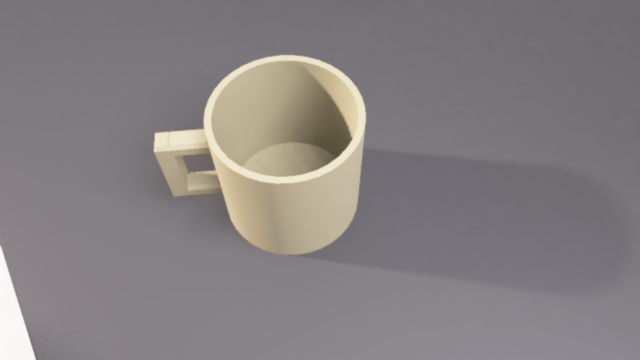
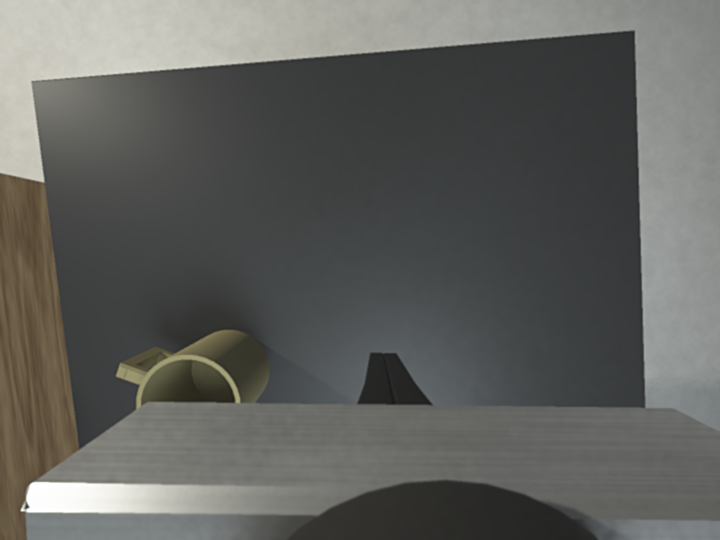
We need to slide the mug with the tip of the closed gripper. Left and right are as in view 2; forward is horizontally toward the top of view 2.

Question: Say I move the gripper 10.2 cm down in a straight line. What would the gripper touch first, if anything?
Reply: Nothing
